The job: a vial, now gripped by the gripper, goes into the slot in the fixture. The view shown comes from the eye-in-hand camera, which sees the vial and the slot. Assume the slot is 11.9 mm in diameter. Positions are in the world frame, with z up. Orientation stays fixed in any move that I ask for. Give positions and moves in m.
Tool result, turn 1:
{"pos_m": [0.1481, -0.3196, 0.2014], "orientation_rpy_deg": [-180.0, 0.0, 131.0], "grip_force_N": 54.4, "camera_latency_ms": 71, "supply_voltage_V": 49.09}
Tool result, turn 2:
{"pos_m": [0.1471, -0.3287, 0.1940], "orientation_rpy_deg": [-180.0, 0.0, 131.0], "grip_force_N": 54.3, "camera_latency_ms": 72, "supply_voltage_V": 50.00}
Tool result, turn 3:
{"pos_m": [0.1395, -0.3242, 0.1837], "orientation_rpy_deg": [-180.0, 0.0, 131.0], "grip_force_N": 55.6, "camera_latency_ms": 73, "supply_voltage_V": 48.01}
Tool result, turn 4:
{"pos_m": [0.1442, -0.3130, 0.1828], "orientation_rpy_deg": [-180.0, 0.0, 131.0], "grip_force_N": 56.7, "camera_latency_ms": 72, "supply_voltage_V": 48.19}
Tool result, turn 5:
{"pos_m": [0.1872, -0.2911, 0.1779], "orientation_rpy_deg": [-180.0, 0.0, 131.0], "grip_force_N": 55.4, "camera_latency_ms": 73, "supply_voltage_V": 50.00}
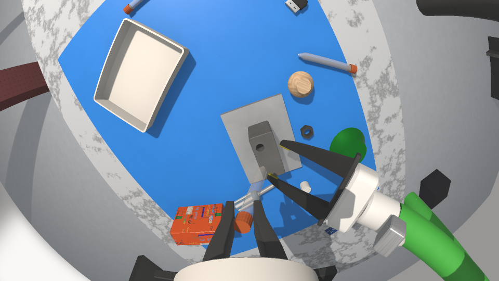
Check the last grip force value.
55.4 N
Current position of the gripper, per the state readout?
[0.1872, -0.2911, 0.1779]
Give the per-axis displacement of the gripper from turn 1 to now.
[0.0391, 0.0285, -0.0235]
